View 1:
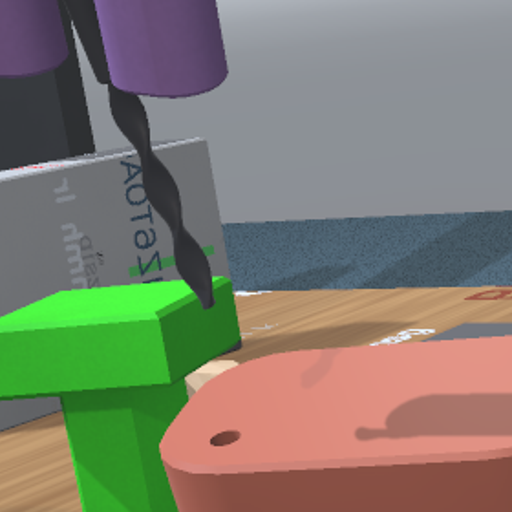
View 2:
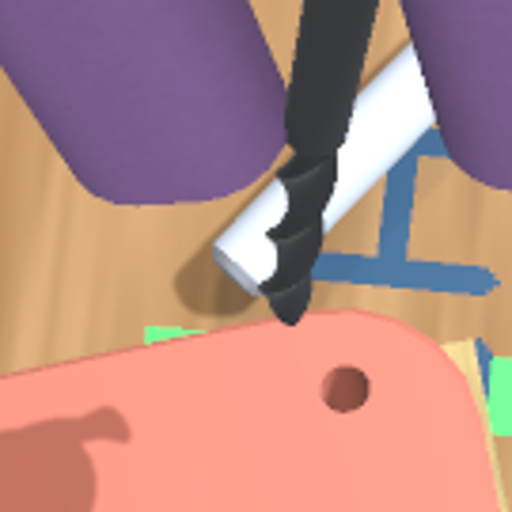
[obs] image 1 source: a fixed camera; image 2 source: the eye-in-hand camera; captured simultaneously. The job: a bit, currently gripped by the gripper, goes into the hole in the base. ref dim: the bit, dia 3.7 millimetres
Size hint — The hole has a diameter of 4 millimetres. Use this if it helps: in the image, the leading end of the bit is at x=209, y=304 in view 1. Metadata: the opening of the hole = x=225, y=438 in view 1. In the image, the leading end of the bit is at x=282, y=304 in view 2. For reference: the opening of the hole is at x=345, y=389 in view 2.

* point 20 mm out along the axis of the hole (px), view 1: x=181, y=292
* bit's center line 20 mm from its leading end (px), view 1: x=142, y=145
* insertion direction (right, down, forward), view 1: [0.17, 0.85, 0.49]
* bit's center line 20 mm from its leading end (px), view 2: x=303, y=187
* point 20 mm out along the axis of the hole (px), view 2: x=324, y=287
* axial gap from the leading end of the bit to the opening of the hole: 18.2 mm
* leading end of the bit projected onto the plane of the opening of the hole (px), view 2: x=305, y=394
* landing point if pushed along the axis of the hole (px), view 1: x=248, y=437
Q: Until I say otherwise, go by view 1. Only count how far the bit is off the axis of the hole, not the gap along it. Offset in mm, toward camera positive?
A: 1.6 mm
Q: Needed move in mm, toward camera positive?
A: -1.6 mm
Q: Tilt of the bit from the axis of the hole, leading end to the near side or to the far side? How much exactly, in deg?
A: 8 deg to the near side
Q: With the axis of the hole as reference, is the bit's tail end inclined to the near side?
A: no
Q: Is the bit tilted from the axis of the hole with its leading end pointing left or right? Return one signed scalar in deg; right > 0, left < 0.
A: 6
